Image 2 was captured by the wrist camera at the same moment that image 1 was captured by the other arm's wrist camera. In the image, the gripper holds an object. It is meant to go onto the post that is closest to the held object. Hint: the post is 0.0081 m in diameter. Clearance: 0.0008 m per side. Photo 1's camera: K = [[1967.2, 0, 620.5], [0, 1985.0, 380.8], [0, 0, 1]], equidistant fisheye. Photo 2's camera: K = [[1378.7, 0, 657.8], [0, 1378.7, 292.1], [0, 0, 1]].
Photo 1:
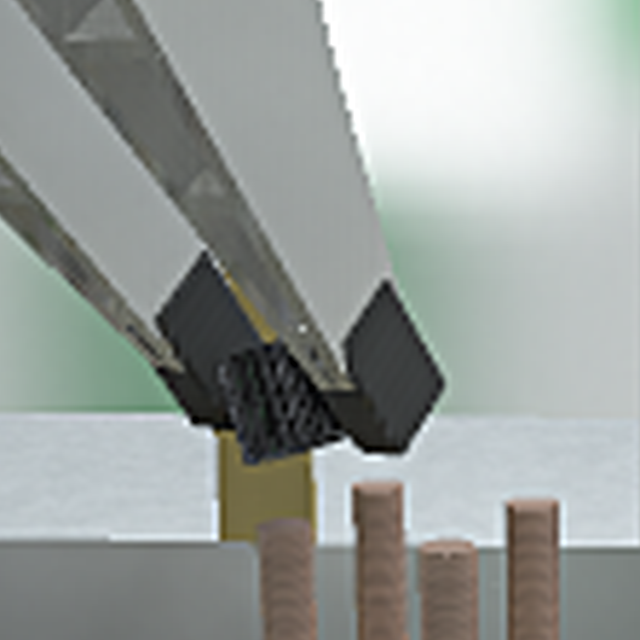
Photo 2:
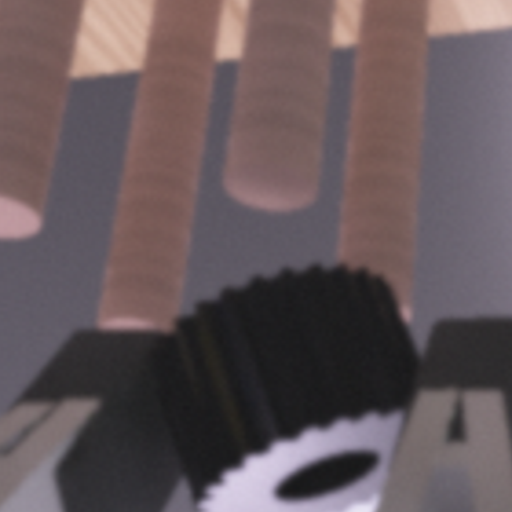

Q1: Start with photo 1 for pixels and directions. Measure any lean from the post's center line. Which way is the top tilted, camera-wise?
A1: Away from the camera.
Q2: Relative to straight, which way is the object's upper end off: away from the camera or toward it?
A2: Its upper end is off away from the camera.
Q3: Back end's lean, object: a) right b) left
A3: b
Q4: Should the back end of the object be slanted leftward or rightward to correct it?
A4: It should be slanted rightward.
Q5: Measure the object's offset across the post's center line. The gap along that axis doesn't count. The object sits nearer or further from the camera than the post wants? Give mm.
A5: Further, 5 mm.
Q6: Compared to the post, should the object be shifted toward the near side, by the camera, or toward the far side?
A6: Toward the near side, 5 mm.
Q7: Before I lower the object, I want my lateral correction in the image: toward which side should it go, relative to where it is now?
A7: The left.
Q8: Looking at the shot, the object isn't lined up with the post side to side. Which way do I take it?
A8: Left
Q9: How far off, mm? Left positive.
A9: -5 mm
